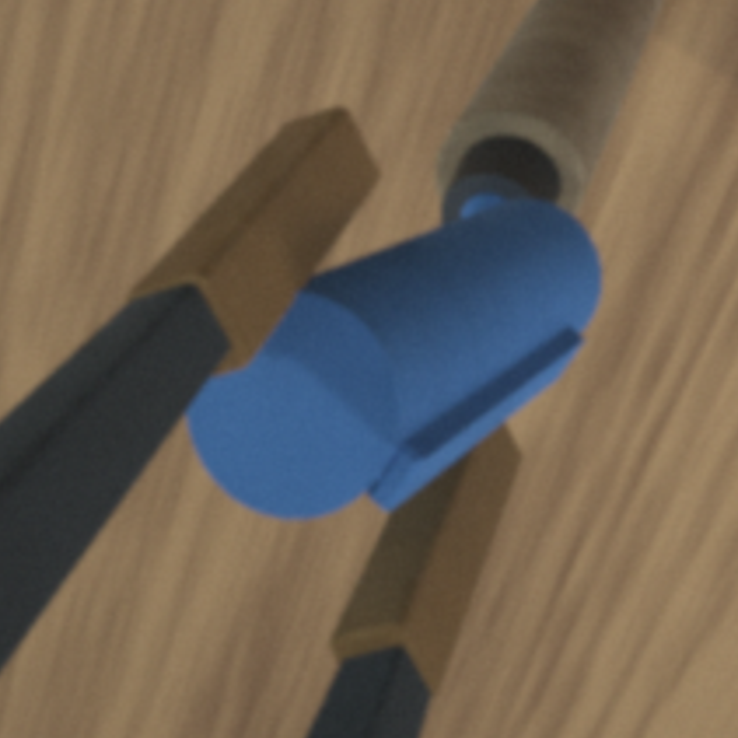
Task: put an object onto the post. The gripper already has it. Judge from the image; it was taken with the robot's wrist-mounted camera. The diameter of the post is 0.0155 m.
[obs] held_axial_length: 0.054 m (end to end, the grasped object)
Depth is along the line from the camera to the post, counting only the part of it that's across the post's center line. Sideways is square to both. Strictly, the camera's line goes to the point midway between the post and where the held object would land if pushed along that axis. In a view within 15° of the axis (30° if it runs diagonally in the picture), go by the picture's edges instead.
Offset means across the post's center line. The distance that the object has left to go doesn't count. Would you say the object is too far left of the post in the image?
No

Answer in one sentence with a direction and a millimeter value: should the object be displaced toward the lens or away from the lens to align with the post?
It should be displaced 7.4 mm away from the lens.

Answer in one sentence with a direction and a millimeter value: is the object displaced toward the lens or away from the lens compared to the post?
It is displaced 7.4 mm toward the lens.

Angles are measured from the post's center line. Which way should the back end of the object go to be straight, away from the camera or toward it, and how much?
Away from the camera, 14.9 degrees.

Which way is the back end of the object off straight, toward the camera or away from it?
Toward the camera, by 14.9°.

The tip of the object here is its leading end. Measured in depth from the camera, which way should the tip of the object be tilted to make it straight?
Toward the camera

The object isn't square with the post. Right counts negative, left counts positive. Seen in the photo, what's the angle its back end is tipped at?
15.8°

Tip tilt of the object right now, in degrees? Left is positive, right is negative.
-15.8°
